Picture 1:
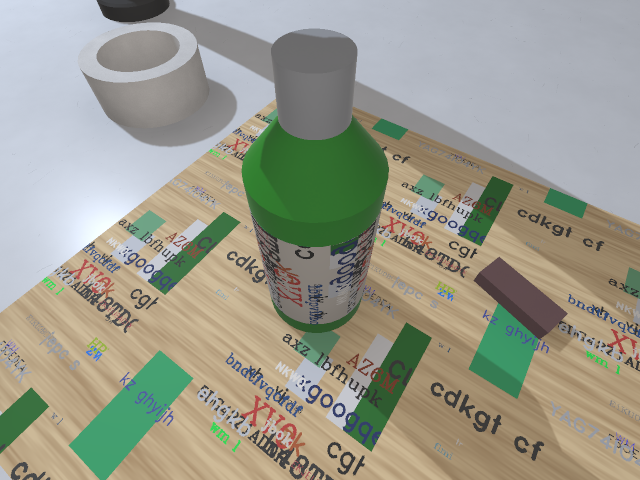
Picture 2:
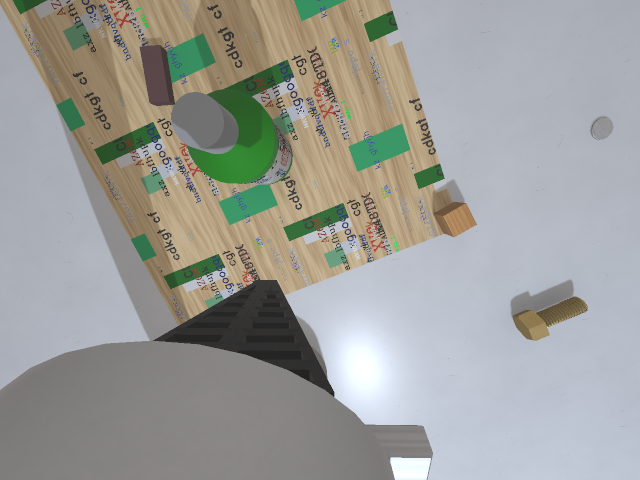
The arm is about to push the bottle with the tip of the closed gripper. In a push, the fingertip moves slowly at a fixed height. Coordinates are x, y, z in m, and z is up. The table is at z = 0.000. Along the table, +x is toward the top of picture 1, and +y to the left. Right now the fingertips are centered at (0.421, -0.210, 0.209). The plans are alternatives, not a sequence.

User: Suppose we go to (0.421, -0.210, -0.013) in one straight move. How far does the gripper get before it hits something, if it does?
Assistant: About 0.208 m

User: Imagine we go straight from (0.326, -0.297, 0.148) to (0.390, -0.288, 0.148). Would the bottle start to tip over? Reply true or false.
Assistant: true

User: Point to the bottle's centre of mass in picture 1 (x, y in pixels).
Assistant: (315, 230)

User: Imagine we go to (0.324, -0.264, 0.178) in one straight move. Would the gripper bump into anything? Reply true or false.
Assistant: false
